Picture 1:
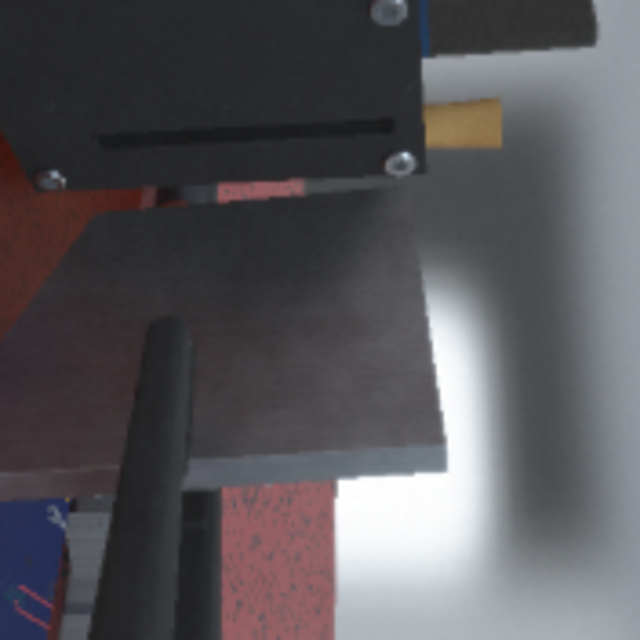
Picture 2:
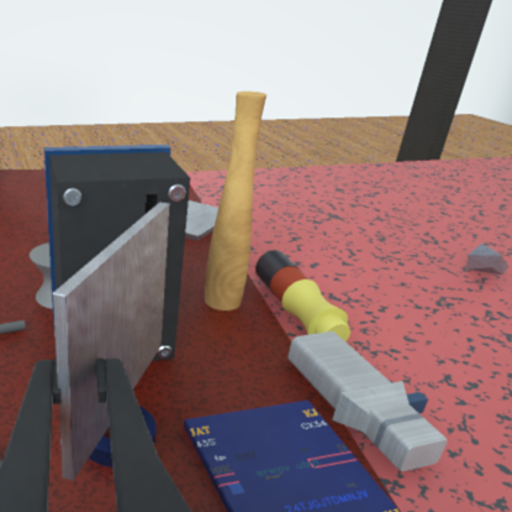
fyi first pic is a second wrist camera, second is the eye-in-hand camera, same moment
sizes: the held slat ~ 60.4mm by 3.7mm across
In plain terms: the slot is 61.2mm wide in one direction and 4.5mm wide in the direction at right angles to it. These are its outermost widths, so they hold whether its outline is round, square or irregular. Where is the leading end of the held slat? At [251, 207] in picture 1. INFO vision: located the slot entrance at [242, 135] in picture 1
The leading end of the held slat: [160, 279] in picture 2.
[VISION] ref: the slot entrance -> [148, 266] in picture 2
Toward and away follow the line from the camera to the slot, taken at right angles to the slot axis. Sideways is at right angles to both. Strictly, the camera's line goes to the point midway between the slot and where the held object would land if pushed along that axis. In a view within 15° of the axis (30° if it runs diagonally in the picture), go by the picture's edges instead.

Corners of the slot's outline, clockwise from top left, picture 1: [94, 135], [392, 119], [393, 134], [100, 150]
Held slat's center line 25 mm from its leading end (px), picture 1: [235, 258]
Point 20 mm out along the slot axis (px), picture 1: [233, 213]
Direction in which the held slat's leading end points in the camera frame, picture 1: [0.05, -0.33, 0.94]
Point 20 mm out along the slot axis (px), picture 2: [159, 288]
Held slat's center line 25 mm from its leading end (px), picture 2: [139, 305]
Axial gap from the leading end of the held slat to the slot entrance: 18.4 mm
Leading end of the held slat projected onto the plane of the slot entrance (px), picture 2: [150, 259]
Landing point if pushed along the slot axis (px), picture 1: [258, 136]

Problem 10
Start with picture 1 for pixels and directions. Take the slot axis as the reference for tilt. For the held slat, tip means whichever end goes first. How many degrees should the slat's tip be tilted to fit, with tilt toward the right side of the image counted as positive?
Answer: -4.4°

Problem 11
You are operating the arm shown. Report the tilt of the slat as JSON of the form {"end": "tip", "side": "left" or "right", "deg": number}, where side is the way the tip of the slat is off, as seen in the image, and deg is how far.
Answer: {"end": "tip", "side": "right", "deg": 4.4}

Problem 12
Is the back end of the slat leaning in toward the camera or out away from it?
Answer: toward

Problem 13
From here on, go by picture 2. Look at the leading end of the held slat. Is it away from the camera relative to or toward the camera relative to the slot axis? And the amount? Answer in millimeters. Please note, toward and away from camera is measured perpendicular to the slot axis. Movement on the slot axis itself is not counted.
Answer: 2.5 mm toward

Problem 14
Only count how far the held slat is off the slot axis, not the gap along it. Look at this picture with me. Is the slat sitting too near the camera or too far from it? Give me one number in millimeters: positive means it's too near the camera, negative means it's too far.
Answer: +2.5 mm

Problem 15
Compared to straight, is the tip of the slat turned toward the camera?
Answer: No

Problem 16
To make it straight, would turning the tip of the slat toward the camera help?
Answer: Yes
